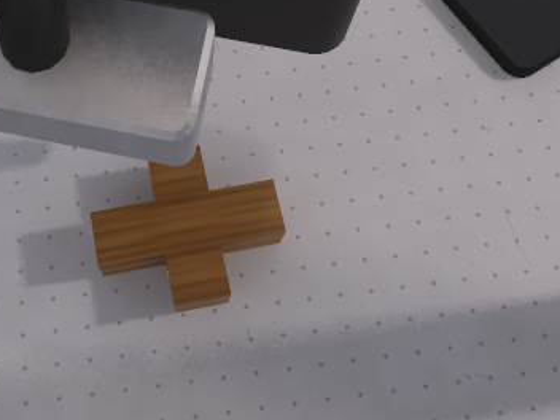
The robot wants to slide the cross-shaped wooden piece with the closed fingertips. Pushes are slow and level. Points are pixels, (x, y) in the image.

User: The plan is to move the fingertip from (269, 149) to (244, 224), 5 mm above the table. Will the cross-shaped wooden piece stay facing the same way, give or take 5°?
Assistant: No.
